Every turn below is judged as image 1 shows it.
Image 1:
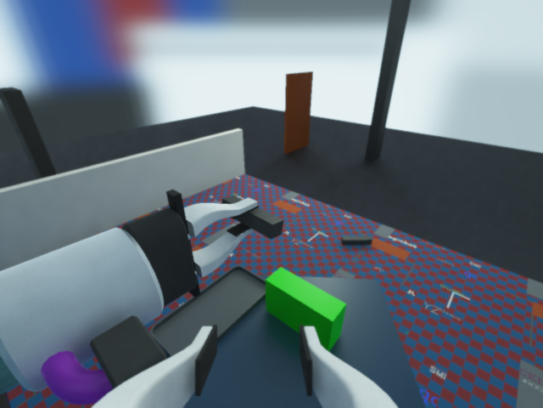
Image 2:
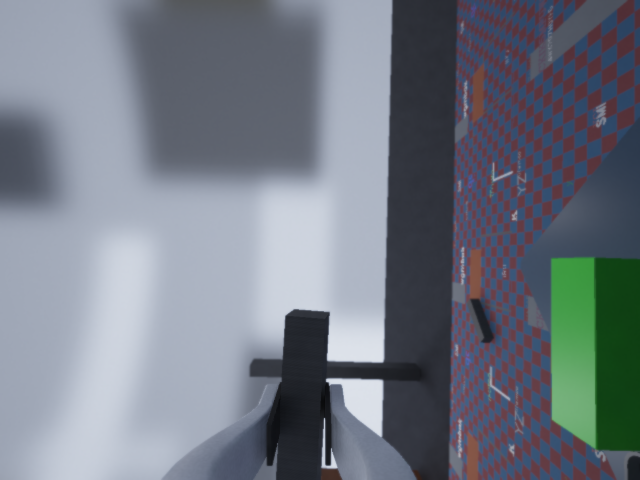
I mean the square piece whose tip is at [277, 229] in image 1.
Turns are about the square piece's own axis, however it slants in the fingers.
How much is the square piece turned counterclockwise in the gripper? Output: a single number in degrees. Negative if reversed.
-8
